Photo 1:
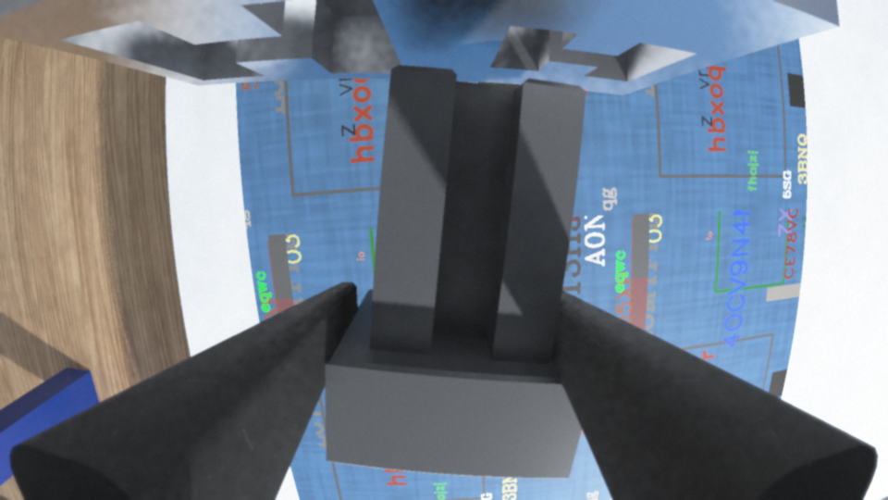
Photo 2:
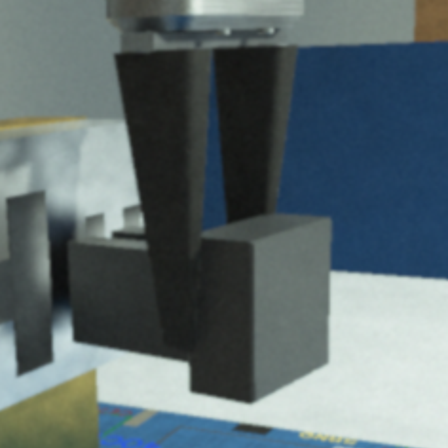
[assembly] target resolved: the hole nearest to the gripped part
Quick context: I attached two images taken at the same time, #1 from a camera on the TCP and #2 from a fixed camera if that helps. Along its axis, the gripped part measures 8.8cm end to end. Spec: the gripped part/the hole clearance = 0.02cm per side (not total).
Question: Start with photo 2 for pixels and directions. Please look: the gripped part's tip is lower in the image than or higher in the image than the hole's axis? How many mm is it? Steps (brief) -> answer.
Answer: Tip at [100, 282], hole at [115, 257]
Gap along the axis ≈ 8.5 mm
Pushed straight in, it lands at [83, 280]
Its miss has a component of 26.2 px down in the image
Scale that way ≈ 2.41 px/mm
Offset = 26.2 / 2.41 = 10.9 mm
Answer: Lower, 10.9 mm
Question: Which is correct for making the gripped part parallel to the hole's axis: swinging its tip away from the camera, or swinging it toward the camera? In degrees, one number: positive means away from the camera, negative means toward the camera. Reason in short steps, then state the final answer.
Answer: If it were straight, the gripped part would be seen about 55° from end-on
It's seen about 52° from end-on
Its rear end leans 55 - 52 = 3° toward the camera, so its tip points away from the camera
Answer: -3
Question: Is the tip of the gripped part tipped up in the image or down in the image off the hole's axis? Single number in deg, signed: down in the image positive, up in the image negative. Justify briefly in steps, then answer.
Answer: Tip at [100, 282]
50 mm back along its center line: [204, 296]
If it were straight, that would be at [208, 294]
The difference has a component of 1.8 px down in the image
At about 2.66 px/mm, that's 1.8 / 2.66 = 0.7 mm
Its rear end leans asin(0.7 / 50) = 1° that way, so its tip points up in the image
Answer: -1
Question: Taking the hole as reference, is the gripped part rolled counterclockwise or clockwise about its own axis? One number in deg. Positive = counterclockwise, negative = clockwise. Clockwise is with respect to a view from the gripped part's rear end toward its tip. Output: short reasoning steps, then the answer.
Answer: Across its tip, its midline runs from [98, 236] to [102, 327]
Matched to the hole, that would run from [98, 236] to [102, 327]
So it's rolled about 0°
Answer: 0
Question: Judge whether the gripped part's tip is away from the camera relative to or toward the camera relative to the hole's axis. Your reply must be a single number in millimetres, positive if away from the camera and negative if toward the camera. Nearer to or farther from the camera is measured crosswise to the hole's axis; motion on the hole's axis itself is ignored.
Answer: -21.2
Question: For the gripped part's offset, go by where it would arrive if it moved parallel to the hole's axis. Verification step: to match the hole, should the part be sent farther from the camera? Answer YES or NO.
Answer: YES
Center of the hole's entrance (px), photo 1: [581, 58]
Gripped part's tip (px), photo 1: [482, 87]
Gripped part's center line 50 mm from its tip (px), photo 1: [462, 286]
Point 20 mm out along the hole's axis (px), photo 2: [155, 261]
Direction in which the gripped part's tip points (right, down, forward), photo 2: [-0.78, -0.12, 0.62]
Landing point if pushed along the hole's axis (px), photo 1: [484, 54]
